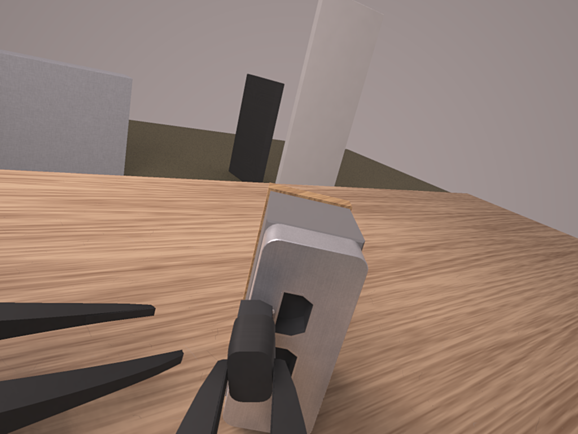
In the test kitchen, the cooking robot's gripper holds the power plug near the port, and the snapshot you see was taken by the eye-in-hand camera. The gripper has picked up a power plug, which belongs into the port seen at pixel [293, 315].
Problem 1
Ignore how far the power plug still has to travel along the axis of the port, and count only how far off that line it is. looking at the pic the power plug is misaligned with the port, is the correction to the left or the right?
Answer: to the right
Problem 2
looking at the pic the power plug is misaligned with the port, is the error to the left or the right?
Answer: to the left
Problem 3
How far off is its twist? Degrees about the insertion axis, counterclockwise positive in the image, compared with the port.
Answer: +14
